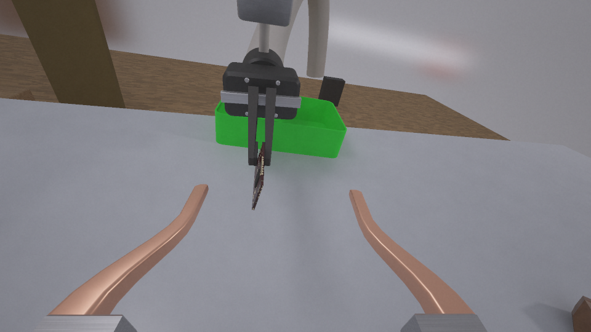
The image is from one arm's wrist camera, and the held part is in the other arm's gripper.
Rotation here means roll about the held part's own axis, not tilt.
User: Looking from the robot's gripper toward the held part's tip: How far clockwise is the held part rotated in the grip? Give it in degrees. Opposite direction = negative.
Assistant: -13

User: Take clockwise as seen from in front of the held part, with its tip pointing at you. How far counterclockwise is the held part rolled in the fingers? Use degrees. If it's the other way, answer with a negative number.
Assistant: -13

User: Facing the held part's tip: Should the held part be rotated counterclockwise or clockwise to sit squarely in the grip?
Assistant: counterclockwise

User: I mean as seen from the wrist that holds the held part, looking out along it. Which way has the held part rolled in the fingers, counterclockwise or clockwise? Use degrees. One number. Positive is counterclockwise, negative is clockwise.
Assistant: 13
